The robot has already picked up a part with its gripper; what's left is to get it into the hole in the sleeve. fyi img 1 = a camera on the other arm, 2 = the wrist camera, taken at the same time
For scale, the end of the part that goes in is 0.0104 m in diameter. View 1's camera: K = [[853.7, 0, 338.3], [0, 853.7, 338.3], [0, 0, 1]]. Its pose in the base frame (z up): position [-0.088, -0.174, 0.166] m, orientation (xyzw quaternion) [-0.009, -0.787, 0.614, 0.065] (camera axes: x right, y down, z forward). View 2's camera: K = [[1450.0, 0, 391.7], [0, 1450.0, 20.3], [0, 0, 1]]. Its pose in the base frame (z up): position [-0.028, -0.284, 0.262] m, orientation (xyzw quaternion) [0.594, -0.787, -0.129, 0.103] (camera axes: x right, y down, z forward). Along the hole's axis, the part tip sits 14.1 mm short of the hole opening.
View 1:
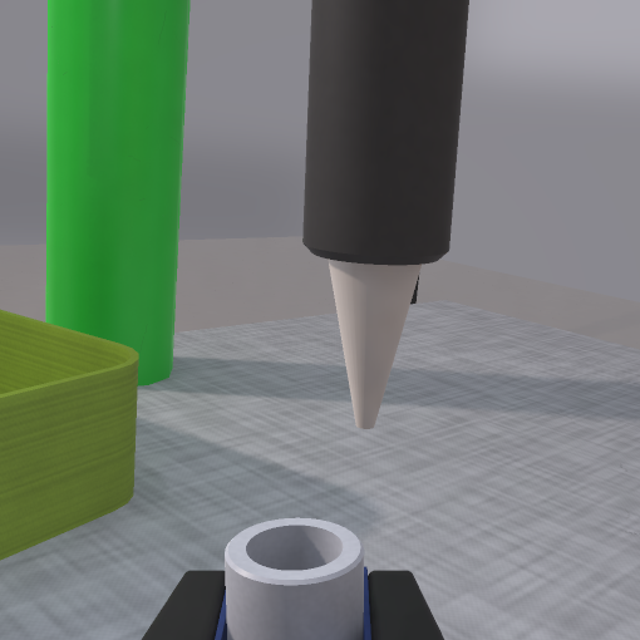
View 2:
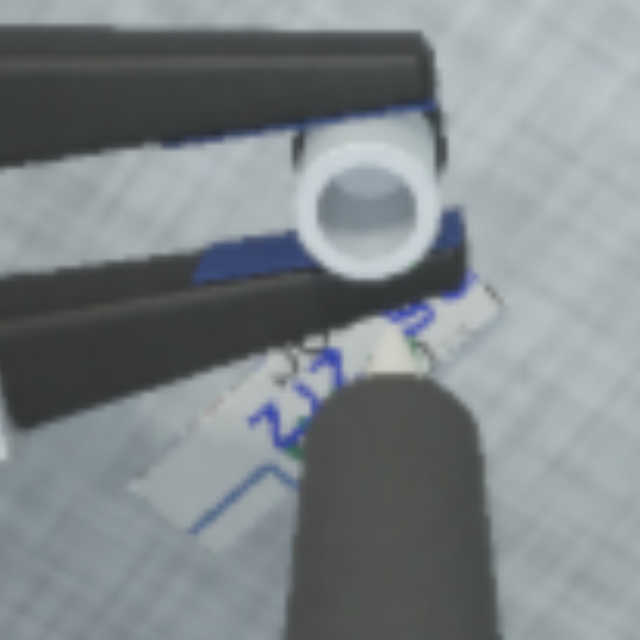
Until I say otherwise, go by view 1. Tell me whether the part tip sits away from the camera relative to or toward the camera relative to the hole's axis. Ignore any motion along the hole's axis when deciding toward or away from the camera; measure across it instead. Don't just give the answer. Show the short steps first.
View 1: tip at (365, 425), hole at (294, 546)
View 2: tip at (392, 335), hole at (366, 212)
Let g be the gap along the axis, d the offset away from view 1's camera, and s the offset to the right in view 1
s ≈ 8.1 mm
In view 1 it looks 13.0 mm out along the axis: 0.89 g + 0.45 d - 0.02 s = 13.0
In view 2 it looks 3.2 mm across the axis (right is positive): 0.97 d + 0.24 s = 3.2
Solving: g = 14.1 mm, d = 1.3 mm
=> away
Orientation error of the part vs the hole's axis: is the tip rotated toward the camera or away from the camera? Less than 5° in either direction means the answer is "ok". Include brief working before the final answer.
If it were straight, the part would be seen about 71° from end-on
It's seen about 70° from end-on
Its rear end leans 71 - 70 = 1° toward the camera, so its tip points away from the camera
=> ok
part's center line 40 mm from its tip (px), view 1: (387, 53)
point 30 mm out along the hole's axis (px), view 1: (291, 289)
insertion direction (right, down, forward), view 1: [0.00, 0.97, 0.23]
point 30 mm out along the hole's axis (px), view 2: (361, 336)
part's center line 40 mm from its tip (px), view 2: (392, 601)
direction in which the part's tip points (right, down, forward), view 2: [0.00, -0.29, 0.96]
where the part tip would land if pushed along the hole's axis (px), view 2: (392, 278)
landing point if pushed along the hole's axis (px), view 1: (364, 541)
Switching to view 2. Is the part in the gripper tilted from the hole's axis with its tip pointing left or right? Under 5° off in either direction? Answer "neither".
neither
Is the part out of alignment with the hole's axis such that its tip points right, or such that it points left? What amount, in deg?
0°
